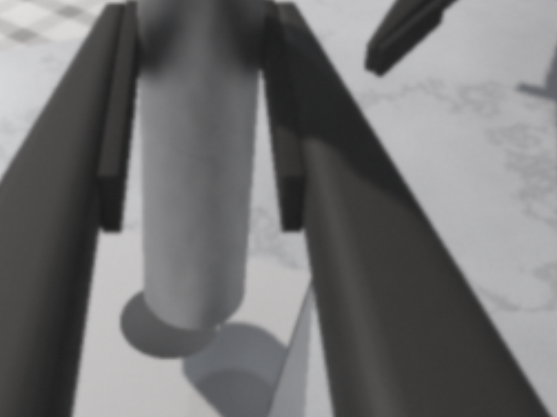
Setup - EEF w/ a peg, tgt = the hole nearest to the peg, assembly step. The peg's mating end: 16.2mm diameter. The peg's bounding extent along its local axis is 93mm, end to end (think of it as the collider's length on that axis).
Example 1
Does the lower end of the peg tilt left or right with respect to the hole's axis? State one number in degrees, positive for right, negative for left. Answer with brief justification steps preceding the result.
Lower end at (193, 295)
50 mm back along its center line: (200, 38)
If it were straight, that would be at (190, 20)
The difference has a component of 9.0 px right
At about 7.53 px/mm, that's 9.0 / 7.53 = 1.2 mm
Its tail end leans asin(1.2 / 50) = 1° that way, so its lower end points left
Answer: -1
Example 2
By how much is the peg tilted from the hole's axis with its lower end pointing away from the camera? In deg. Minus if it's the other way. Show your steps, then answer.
If it were straight, the peg would be seen about 45° from end-on
It's seen about 40° from end-on
Its tail end leans 45 - 40 = 5° toward the camera, so its lower end points away from the camera
Answer: 5
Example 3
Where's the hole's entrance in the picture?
(169, 319)
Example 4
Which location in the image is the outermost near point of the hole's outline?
(170, 359)
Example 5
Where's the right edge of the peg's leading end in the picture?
(231, 295)
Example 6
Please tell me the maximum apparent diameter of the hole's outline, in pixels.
101 px
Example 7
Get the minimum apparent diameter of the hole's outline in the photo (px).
76 px
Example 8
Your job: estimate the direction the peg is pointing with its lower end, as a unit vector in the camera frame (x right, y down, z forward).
[-0.01, 0.84, 0.54]
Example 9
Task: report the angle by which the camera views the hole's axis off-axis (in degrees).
44 degrees
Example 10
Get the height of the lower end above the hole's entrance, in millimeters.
6.4 mm
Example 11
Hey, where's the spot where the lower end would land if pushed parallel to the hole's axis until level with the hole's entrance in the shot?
(194, 324)
